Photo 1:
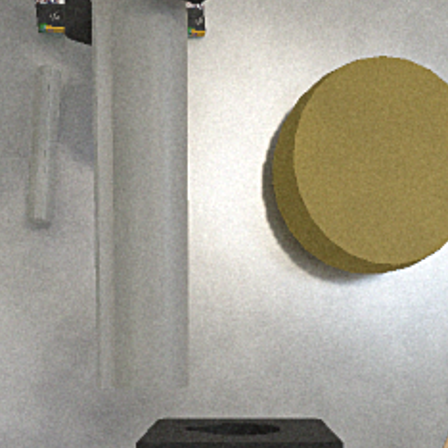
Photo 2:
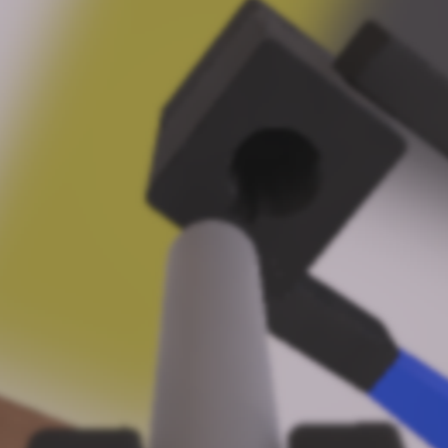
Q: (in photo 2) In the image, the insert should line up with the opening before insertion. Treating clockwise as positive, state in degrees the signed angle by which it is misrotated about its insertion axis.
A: -24°
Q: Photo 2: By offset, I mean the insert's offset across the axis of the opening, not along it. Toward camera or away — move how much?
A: 9 mm toward the camera.
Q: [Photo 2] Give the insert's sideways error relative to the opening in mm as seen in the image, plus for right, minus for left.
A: -9 mm
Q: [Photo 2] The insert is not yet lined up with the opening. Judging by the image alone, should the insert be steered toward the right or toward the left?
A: Toward the right
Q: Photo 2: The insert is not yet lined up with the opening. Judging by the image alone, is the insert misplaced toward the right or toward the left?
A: Toward the left
